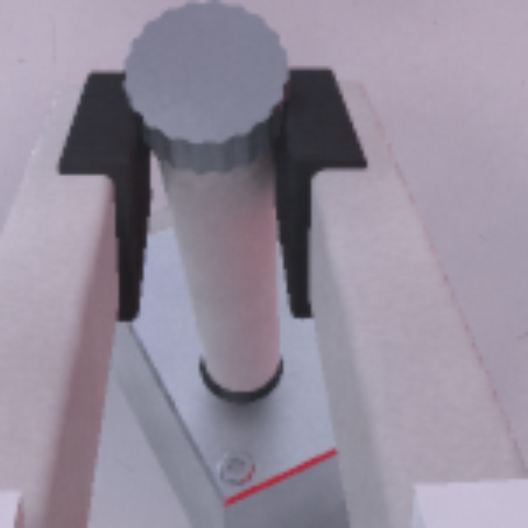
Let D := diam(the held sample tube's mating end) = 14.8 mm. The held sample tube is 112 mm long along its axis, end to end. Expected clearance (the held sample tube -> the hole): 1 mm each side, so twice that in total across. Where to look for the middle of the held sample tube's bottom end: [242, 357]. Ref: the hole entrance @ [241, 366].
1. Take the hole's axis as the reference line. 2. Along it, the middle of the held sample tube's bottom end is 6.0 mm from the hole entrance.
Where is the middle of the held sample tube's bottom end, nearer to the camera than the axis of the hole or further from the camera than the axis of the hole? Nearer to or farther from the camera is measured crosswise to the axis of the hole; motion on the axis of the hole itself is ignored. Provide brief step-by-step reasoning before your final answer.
Tip at [242, 357], hole at [241, 366]
Gap along the axis ≈ 6.0 mm
Pushed straight in, it lands at [241, 371]
Its miss has a component of 5.4 px nearer to the camera
Scale that way ≈ 4.4 px/mm
Offset = 5.4 / 4.4 = 1.2 mm
Answer: nearer
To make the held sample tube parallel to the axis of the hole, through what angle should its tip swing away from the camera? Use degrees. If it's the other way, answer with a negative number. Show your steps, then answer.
If it were straight, the held sample tube would be seen about 28° from end-on
It's seen about 16° from end-on
Its back end leans 28 - 16 = 12° nearer to the camera, so its tip points further from the camera
Answer: -12
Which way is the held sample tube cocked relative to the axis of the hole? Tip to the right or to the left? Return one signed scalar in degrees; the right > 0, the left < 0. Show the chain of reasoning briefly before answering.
Tip at [242, 357]
50 mm back along its center line: [230, 268]
If it were straight, that would be at [245, 211]
The difference has a component of 13.2 px to the left
At about 6.28 px/mm, that's 13.2 / 6.28 = 2.1 mm
Its back end leans asin(2.1 / 50) = 2° that way, so its tip points to the right
Answer: 2
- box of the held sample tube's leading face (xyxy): [208, 325, 275, 389]
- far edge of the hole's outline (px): [242, 329]
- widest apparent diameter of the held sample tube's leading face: 68 px
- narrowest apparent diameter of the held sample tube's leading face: 64 px
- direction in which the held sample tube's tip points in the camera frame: [0.05, 0.44, 0.90]
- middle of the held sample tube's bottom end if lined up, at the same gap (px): [241, 351]
